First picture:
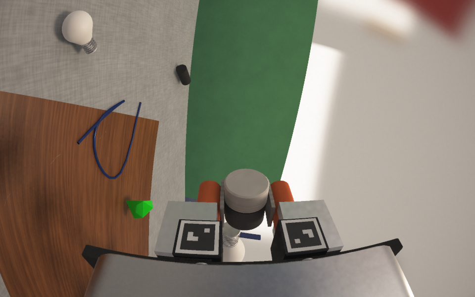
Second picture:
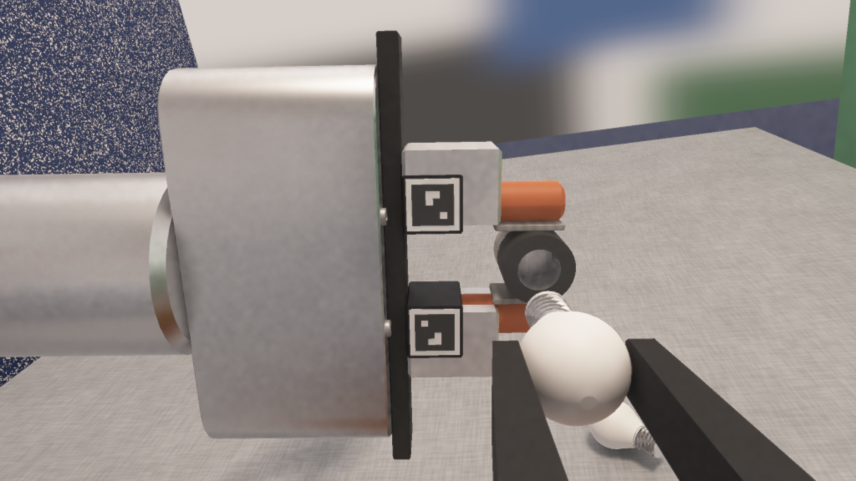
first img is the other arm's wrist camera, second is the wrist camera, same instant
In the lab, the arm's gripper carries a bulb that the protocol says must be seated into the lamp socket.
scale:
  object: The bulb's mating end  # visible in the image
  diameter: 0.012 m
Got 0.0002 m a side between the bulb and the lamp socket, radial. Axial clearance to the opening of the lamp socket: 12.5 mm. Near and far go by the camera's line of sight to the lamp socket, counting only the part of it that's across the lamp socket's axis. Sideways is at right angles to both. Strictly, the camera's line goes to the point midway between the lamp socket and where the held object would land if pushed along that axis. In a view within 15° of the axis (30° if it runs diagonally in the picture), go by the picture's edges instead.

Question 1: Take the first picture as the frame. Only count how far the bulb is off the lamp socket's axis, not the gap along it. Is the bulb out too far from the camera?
No

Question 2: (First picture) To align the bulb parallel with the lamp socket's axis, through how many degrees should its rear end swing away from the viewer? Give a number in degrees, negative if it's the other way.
-1

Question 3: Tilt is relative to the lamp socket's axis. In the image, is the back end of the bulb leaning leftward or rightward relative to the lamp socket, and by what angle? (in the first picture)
Leftward, 6°

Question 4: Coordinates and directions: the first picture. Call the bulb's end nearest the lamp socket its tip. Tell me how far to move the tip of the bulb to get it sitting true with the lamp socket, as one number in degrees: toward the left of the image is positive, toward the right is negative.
6°
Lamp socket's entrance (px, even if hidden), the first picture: (244, 214)
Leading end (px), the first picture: (231, 228)
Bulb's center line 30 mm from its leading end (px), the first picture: (225, 253)
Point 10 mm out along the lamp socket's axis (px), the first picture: (243, 225)
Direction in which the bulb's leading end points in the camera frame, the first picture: [0.14, -0.83, -0.53]
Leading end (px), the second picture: (546, 309)
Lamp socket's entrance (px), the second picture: (539, 270)
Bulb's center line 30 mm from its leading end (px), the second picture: (576, 375)
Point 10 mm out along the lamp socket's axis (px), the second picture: (546, 281)
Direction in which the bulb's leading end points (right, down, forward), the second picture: [-0.02, -0.37, 0.93]
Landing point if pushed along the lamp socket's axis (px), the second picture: (537, 293)
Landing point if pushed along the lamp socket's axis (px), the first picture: (231, 215)

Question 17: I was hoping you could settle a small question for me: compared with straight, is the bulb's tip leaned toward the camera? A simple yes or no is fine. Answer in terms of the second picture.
Yes
